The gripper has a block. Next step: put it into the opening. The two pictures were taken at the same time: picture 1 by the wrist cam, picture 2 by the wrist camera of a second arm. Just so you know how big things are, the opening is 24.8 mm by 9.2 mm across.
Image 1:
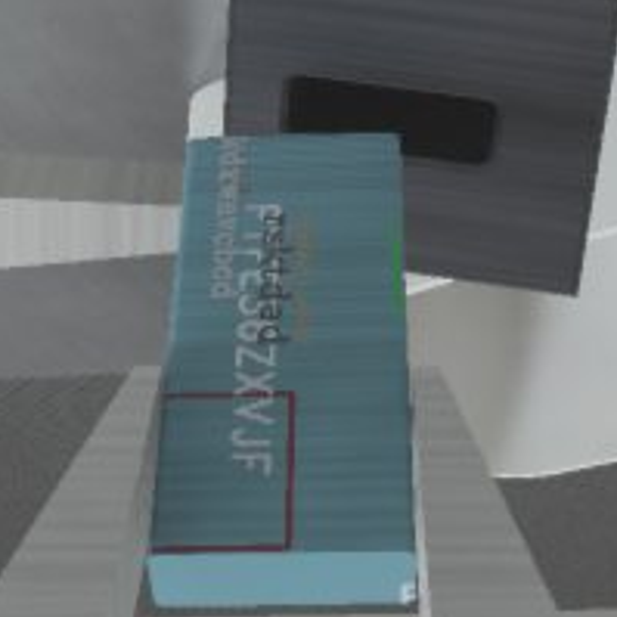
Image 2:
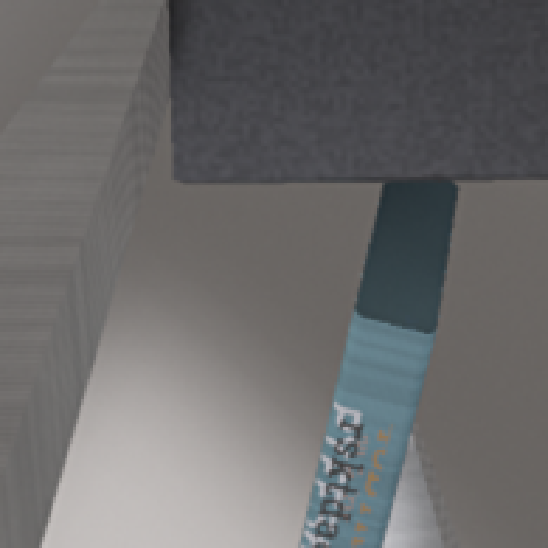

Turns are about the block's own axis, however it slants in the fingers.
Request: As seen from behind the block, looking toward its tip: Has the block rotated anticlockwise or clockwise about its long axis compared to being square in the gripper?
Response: anticlockwise
